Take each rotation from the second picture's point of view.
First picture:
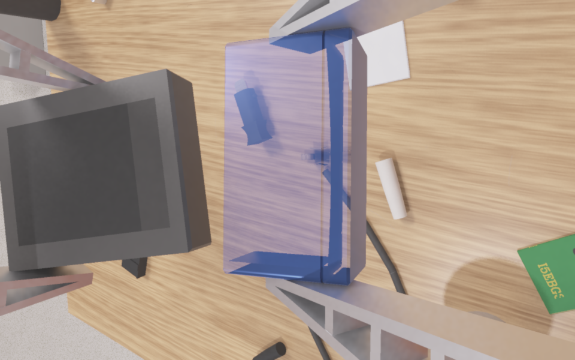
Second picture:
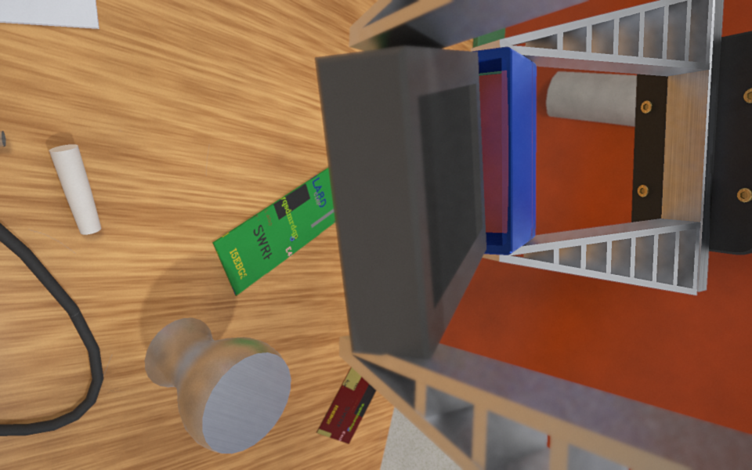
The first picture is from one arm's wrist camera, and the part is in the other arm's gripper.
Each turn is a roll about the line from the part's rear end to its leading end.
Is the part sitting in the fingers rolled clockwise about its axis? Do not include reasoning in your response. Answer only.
No
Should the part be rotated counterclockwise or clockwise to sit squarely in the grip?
Clockwise
